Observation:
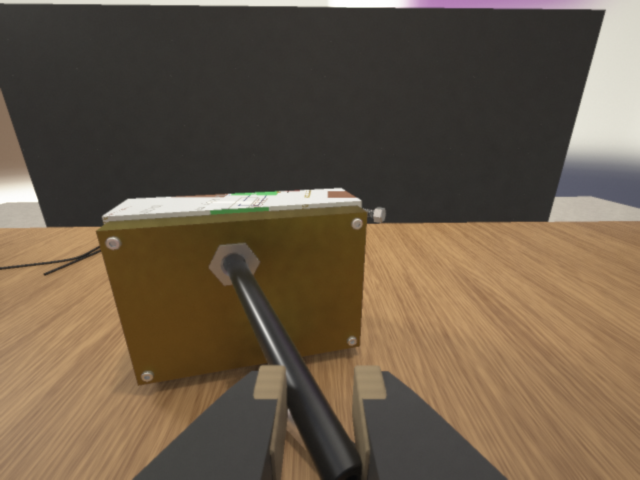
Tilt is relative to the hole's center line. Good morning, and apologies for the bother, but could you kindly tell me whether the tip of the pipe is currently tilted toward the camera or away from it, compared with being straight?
Toward
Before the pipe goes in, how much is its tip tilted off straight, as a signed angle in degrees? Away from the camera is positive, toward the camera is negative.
-2°
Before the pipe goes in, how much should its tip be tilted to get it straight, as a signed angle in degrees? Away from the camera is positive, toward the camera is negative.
+2°
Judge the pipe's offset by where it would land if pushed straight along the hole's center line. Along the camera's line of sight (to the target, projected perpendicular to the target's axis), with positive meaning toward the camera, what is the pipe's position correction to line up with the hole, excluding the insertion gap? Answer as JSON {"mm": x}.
{"mm": 1.0}
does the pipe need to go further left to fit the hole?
yes
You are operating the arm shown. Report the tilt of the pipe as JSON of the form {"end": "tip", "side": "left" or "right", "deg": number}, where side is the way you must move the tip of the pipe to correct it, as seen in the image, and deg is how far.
{"end": "tip", "side": "right", "deg": 13}
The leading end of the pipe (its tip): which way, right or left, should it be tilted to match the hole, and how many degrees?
Right, 13°
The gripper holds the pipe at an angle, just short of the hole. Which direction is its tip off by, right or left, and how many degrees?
Left, 13 degrees
